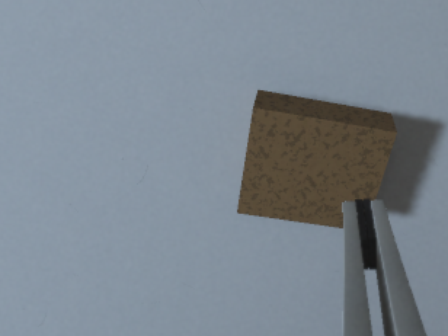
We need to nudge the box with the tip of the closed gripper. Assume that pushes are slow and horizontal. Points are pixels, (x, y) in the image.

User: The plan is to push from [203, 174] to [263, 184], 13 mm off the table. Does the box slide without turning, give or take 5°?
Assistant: No.
